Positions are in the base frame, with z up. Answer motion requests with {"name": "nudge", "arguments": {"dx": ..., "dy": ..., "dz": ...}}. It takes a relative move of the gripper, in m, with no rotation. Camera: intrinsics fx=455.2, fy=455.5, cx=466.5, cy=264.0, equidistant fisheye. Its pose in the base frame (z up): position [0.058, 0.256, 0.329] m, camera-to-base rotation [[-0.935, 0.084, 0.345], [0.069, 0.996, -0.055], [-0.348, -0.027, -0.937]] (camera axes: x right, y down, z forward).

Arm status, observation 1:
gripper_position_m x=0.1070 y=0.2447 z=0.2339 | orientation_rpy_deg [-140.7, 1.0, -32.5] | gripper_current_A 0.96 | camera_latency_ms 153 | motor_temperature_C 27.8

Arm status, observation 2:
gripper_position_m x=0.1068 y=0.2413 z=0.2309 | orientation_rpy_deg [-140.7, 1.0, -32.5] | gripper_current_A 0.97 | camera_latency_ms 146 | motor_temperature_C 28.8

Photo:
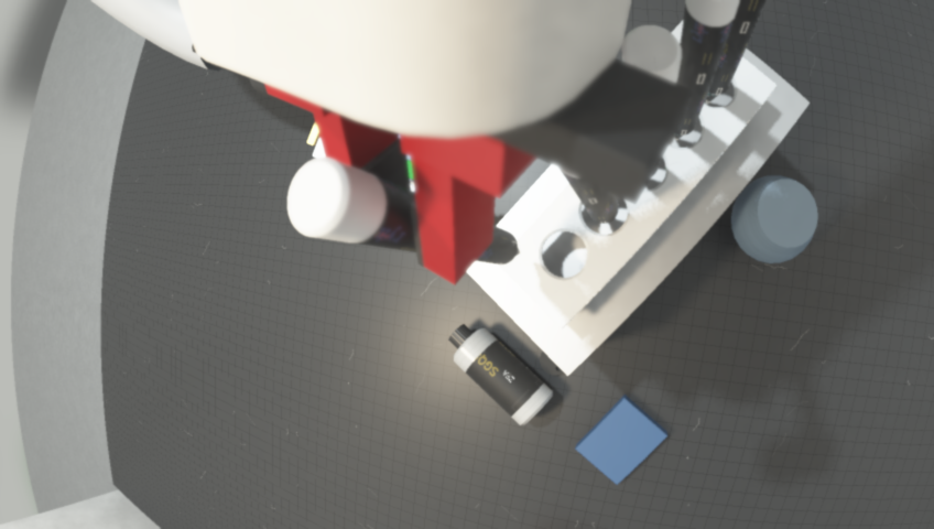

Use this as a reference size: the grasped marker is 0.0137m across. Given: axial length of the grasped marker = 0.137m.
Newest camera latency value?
146 ms
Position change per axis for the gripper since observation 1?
x=-0.0002 y=-0.0034 z=-0.0030
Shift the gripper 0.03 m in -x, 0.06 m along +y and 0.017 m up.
{"name": "nudge", "arguments": {"dx": -0.0300, "dy": 0.0600, "dz": 0.0170}}
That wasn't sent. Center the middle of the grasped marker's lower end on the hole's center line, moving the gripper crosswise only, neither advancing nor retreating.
{"name": "nudge", "arguments": {"dx": -0.0179, "dy": 0.0016, "dz": 0.0000}}
